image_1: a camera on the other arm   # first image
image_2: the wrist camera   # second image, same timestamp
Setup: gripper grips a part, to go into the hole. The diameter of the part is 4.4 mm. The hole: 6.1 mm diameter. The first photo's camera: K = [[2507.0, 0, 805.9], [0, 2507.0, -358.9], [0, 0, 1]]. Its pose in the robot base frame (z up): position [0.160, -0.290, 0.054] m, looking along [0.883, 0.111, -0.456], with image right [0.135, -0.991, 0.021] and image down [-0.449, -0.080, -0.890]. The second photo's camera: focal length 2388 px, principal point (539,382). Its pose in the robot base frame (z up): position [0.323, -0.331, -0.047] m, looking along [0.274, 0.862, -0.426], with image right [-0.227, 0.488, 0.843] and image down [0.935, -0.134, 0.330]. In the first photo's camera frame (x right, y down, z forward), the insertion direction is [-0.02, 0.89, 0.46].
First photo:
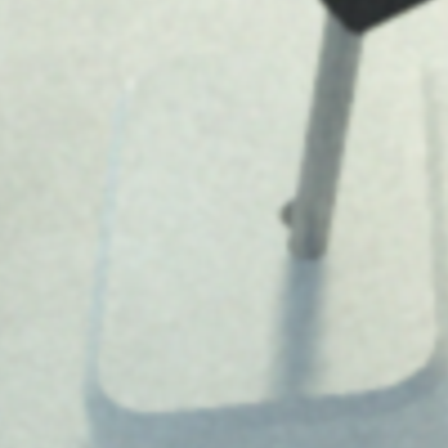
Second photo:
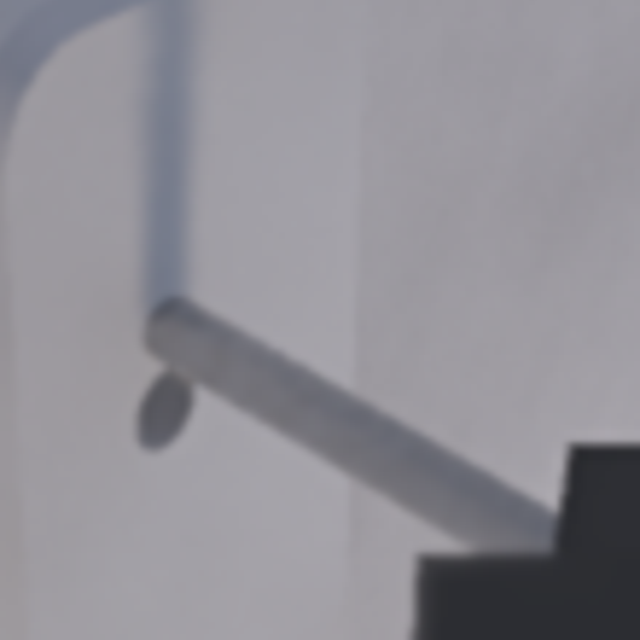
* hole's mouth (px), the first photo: (306,212)
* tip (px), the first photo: (307,246)
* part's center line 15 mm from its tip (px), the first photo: (325,139)
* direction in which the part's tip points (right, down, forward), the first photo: [-0.22, 0.88, 0.43]
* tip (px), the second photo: (170,327)
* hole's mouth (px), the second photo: (166,409)
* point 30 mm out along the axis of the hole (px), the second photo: (552,575)
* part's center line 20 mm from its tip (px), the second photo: (383,454)
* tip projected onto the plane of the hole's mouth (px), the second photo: (163,324)
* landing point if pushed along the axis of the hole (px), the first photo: (307,250)
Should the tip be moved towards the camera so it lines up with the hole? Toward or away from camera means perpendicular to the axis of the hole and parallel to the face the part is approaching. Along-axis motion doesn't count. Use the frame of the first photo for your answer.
no
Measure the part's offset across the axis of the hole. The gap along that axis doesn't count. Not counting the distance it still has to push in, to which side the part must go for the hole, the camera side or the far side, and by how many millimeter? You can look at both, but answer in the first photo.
To the far side, 7 mm.
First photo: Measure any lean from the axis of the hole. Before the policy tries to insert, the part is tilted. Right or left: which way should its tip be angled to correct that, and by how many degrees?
Right, 11 degrees
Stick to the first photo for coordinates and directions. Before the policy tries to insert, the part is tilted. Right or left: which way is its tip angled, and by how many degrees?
Left, 11 degrees
